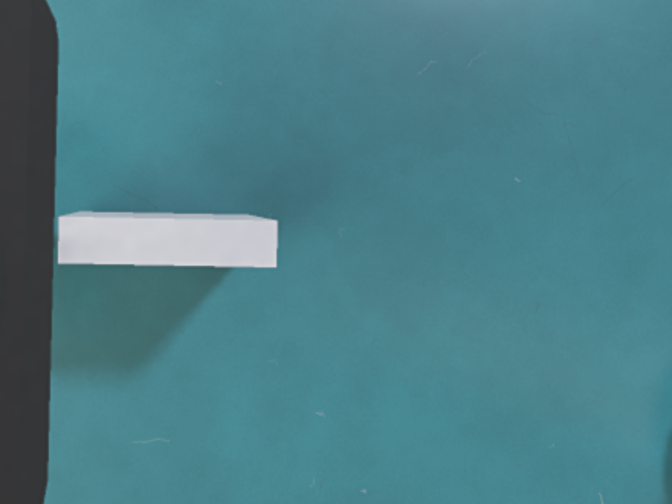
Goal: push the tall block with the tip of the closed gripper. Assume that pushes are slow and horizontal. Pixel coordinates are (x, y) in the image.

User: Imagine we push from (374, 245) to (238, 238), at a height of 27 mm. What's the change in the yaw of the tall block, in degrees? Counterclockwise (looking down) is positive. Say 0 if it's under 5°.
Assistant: 0
